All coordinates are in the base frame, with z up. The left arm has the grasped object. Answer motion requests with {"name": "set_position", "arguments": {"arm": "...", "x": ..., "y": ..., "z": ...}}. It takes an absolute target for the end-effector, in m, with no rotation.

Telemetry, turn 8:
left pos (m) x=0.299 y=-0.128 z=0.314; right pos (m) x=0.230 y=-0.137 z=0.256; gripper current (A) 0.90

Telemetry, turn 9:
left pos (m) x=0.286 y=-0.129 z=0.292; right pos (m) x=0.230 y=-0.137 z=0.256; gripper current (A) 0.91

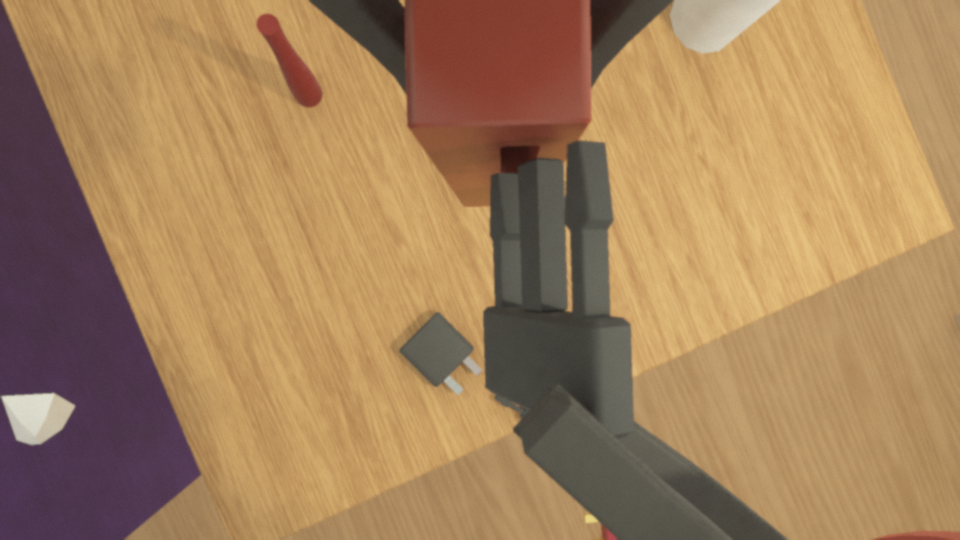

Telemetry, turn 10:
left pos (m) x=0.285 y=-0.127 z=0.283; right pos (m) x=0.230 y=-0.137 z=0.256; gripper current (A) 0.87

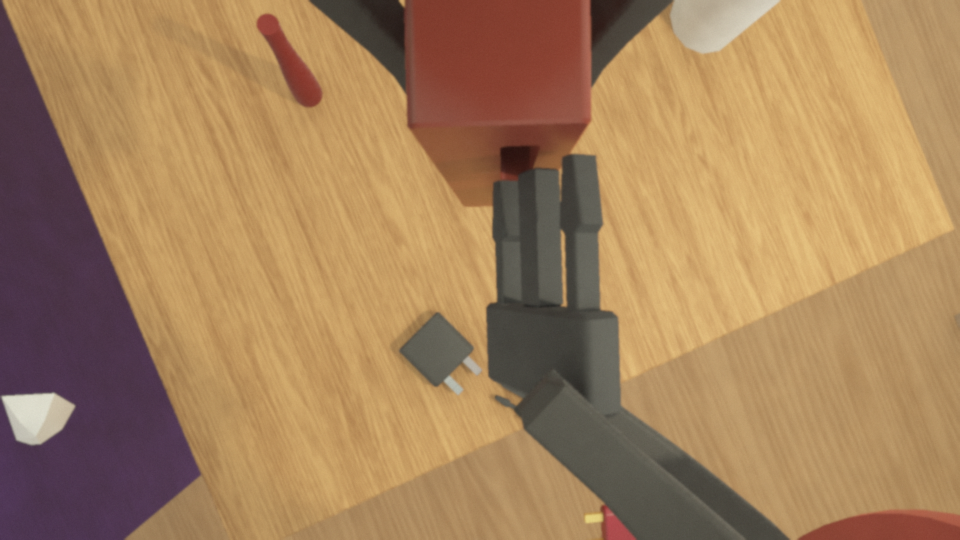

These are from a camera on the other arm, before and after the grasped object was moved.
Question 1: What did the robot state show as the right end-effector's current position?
x=0.230 y=-0.137 z=0.256

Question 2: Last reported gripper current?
0.87 A
